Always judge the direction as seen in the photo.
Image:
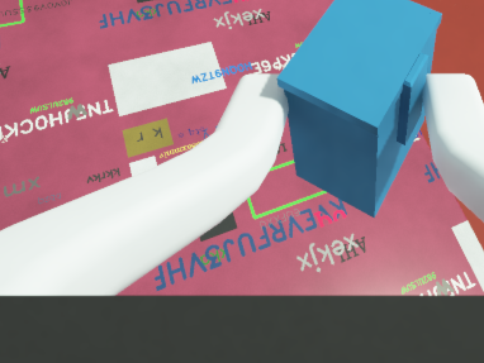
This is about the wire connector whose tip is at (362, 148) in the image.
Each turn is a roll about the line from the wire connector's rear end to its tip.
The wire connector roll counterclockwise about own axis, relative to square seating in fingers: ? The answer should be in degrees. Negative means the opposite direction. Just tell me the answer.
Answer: -28

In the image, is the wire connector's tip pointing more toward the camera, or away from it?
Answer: away
